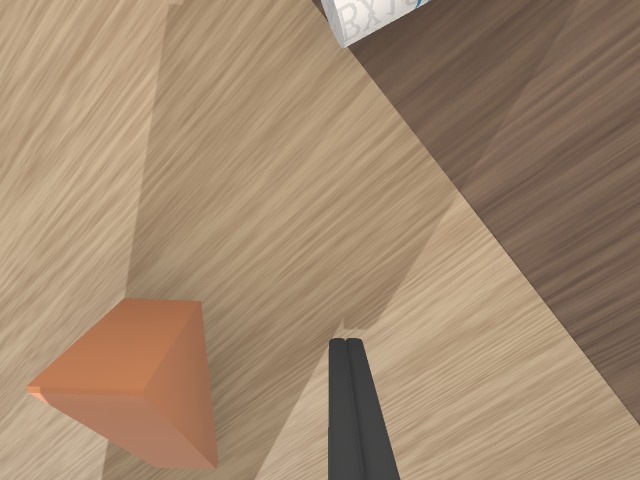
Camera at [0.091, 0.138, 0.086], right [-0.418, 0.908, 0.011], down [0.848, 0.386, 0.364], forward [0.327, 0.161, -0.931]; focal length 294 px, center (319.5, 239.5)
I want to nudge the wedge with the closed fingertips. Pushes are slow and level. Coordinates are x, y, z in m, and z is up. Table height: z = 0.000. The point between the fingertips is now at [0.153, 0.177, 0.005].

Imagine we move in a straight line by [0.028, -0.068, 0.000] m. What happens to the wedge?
It slides, and turns counterclockwise by about 35° (seen from above).

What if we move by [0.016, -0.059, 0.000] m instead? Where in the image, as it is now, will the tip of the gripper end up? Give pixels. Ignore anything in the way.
[163, 327]

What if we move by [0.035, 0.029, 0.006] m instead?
[371, 451]

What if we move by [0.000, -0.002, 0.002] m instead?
[340, 351]

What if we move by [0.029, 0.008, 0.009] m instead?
[330, 435]
